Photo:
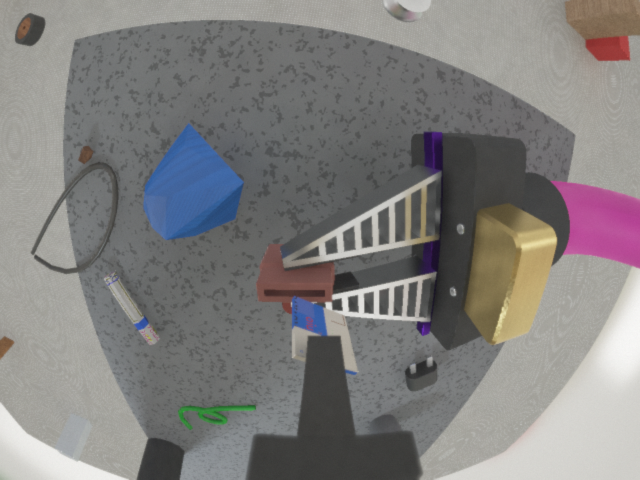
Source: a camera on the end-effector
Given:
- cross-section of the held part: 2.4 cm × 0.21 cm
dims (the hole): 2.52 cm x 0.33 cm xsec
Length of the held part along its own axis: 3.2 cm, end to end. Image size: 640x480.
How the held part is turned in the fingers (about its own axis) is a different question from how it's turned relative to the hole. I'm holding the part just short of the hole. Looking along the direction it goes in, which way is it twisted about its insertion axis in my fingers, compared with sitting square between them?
Clockwise
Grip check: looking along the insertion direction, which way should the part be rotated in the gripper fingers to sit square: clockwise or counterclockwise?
Counterclockwise
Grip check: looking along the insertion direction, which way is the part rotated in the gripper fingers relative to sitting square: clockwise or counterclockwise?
Clockwise
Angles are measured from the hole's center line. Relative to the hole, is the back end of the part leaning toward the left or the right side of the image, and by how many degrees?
Toward the right side, 5 degrees
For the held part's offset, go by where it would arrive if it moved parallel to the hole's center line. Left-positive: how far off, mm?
-11 mm
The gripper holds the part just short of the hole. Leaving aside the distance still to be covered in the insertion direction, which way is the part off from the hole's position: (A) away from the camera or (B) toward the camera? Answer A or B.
A
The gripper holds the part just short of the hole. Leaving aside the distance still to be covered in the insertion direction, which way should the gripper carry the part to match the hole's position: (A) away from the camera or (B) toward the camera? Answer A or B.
B
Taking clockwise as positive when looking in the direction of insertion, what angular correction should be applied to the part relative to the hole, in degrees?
-29°
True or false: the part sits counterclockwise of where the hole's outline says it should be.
False.
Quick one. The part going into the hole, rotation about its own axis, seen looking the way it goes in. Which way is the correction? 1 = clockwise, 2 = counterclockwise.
2
